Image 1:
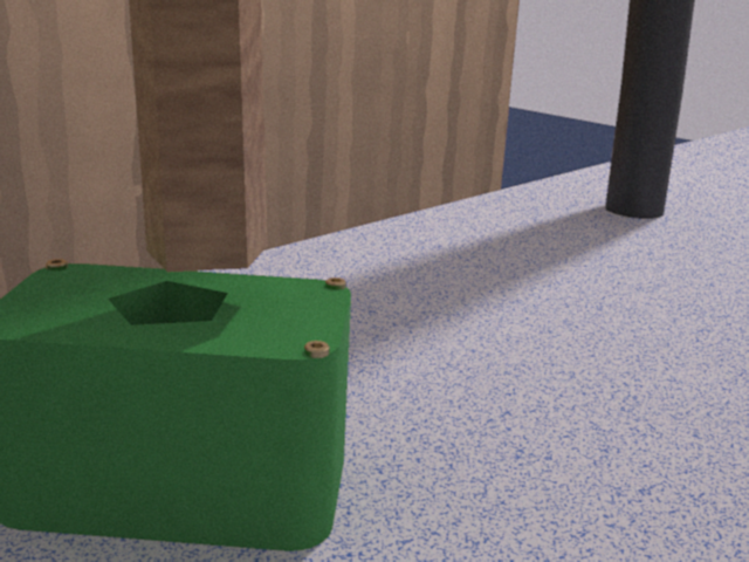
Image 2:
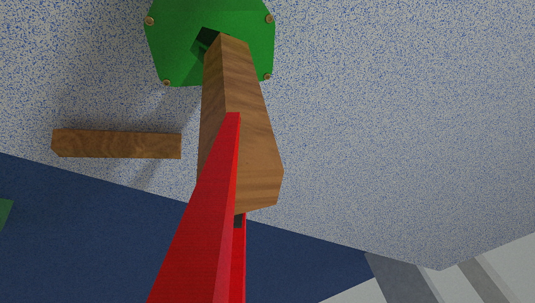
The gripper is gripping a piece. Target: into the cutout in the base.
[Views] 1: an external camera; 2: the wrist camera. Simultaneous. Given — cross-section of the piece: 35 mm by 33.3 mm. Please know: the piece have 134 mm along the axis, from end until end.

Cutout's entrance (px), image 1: (169, 302)
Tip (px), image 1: (207, 254)
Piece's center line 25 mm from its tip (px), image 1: (203, 168)
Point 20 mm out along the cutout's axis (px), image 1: (167, 238)
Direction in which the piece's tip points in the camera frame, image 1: [-0.01, 0.95, 0.32]
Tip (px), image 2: (228, 55)
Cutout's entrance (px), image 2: (212, 49)
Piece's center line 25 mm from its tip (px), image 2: (229, 69)
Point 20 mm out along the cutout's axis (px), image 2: (213, 59)
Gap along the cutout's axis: 15.6 mm
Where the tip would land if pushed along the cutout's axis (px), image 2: (226, 47)
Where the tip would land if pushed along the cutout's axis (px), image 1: (208, 304)

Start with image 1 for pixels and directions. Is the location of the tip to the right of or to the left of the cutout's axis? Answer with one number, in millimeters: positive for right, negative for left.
11.2

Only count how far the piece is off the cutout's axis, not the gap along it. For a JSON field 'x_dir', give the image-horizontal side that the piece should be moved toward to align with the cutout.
left

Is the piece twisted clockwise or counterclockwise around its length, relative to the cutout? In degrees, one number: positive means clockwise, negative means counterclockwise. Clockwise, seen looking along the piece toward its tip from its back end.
4.5

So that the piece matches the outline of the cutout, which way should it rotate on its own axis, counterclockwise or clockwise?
Counterclockwise

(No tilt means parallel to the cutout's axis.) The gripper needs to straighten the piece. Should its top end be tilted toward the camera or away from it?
toward

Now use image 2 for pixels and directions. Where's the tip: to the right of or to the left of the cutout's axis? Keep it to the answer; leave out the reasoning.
Right

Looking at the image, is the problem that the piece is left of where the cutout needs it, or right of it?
It's right of it.
